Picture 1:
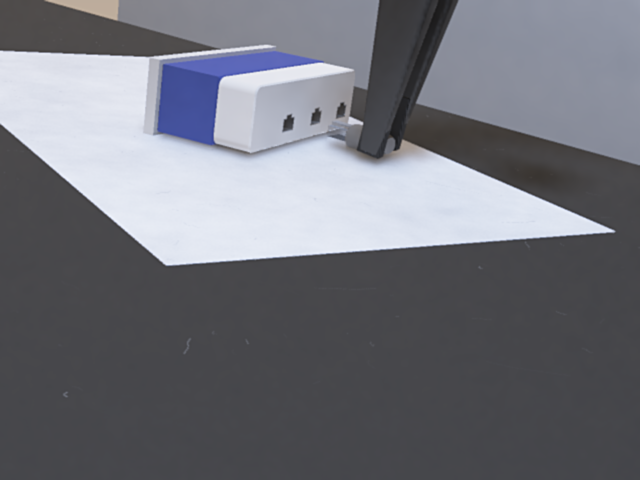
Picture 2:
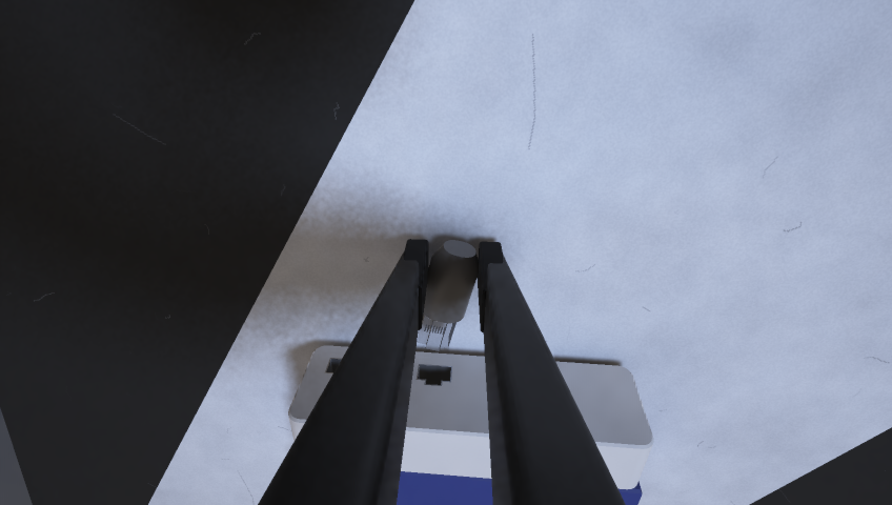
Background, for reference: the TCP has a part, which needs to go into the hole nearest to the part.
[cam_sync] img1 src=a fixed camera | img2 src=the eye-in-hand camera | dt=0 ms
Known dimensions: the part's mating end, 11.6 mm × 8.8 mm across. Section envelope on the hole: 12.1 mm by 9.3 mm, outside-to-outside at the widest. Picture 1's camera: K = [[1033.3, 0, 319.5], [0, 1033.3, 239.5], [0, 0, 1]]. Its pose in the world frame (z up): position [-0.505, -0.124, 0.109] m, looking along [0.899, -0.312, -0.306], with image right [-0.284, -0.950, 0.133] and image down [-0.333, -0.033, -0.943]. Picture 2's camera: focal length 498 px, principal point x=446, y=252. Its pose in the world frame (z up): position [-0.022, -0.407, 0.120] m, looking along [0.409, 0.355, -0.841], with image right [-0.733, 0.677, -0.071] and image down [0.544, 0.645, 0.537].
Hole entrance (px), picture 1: x=315, y=117
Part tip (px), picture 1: x=333, y=129
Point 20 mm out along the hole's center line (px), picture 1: x=345, y=124
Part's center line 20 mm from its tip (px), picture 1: x=359, y=137
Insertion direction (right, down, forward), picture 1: [-0.88, -0.26, 0.40]
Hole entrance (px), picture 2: x=434, y=372
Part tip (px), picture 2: x=433, y=339
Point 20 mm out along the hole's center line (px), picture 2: x=435, y=332
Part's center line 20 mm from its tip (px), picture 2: x=445, y=299
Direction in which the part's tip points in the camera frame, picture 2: [-0.22, 0.81, 0.54]
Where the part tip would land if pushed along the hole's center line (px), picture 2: x=432, y=363
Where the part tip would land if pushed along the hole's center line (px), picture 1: x=315, y=125
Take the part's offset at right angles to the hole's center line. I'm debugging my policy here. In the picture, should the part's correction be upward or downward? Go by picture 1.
Upward
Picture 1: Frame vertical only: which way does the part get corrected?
Toward the top
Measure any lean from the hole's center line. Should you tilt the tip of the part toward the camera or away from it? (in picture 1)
toward
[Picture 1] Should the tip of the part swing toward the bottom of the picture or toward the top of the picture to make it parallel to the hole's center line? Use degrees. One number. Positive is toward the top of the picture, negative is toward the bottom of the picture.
-2
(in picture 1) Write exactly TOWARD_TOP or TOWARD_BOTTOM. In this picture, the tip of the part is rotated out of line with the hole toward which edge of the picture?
TOWARD_TOP
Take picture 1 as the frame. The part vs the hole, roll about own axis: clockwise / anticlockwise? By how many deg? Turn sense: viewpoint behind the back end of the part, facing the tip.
2° anticlockwise
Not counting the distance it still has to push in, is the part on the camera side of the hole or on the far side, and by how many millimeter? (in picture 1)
On the far side, 2.3 mm.
